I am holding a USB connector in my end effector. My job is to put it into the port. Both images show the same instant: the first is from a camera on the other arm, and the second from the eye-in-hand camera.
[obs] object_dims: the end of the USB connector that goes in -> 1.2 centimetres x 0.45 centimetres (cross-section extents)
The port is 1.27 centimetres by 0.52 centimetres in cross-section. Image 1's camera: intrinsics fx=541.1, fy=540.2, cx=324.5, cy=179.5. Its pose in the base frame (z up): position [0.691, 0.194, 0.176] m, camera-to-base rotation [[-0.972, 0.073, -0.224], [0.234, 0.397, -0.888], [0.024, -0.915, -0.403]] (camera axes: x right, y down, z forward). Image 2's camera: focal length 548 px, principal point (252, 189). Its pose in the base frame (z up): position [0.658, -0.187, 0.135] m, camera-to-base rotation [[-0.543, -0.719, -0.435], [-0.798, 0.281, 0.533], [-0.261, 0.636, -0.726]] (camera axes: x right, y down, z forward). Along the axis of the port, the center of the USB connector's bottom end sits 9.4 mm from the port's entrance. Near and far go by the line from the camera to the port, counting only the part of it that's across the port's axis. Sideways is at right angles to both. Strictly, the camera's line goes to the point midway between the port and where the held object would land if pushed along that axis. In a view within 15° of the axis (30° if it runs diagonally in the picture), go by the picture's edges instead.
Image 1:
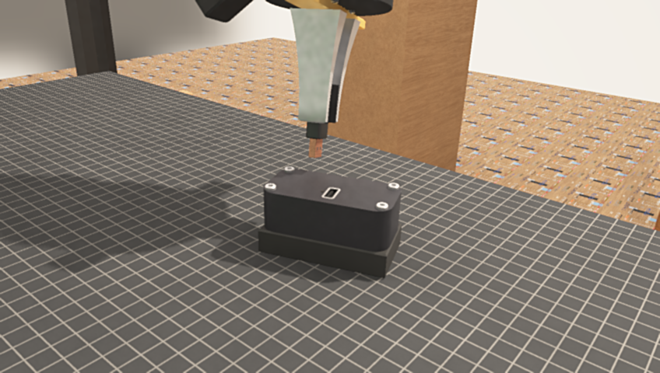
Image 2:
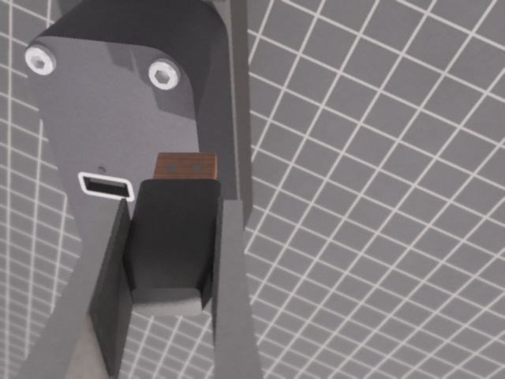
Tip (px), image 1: (314, 157)

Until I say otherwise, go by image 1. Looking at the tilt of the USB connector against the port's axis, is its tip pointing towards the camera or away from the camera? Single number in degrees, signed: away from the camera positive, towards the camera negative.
-15

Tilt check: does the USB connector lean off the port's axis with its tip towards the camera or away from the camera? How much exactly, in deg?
15° towards
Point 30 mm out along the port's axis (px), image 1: (332, 144)
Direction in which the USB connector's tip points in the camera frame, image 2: [-0.01, -0.63, 0.78]
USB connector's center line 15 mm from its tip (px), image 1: (316, 133)
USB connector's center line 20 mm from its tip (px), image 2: (178, 225)
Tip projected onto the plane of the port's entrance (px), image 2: (202, 135)

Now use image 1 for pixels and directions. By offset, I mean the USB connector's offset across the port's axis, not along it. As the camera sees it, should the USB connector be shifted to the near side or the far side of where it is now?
the near side
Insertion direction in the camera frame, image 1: [-0.02, 0.92, 0.40]
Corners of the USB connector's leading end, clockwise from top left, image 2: (158, 151), (216, 151), (217, 168), (160, 169)
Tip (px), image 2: (187, 160)
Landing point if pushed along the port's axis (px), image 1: (314, 170)
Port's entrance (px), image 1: (331, 193)

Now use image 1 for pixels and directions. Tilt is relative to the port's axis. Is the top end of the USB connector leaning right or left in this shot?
Right.

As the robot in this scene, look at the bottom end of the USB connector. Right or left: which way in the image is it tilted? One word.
left
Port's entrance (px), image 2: (106, 186)

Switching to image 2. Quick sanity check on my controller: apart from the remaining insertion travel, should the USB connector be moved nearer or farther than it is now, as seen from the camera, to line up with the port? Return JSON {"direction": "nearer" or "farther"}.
{"direction": "farther"}

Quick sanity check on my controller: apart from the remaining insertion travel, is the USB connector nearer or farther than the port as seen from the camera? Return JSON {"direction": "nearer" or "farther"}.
{"direction": "nearer"}
